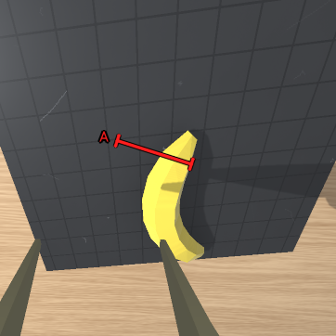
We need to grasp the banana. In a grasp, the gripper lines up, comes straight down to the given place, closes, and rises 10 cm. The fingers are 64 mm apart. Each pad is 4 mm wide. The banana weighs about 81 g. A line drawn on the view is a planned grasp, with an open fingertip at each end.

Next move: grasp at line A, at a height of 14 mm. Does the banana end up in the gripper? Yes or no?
No
